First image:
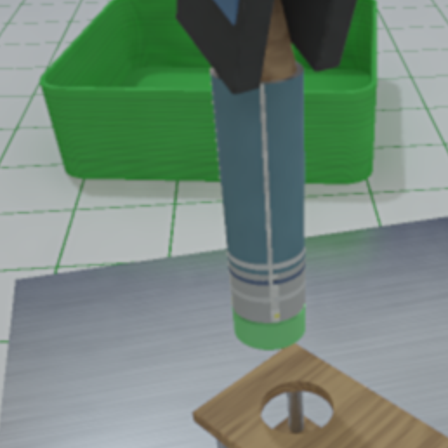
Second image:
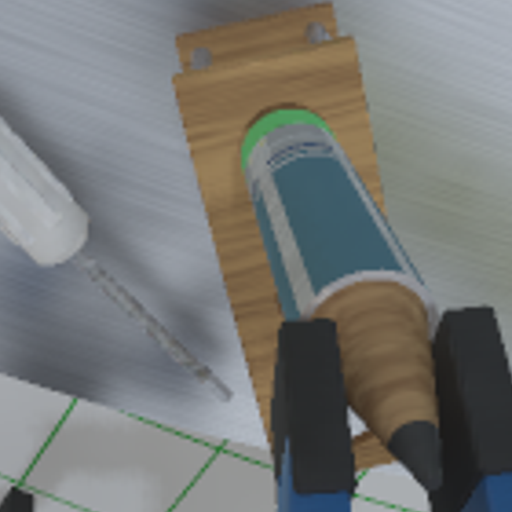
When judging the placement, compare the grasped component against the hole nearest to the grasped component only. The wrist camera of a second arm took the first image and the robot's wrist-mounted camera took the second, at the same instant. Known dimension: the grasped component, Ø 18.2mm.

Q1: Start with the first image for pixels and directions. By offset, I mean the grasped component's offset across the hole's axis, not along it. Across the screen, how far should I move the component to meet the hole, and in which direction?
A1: 6 mm to the right
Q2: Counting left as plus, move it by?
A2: -6 mm
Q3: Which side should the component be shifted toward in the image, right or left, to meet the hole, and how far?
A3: Right, 6 mm
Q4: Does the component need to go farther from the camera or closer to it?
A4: Closer to the camera, by 6 mm.
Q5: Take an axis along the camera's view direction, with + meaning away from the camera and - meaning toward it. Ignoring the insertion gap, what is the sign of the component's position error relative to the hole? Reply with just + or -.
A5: +
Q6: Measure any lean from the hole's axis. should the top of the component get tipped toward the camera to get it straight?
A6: yes
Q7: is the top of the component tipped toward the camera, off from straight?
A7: no
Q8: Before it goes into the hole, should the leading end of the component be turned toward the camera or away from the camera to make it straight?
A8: away
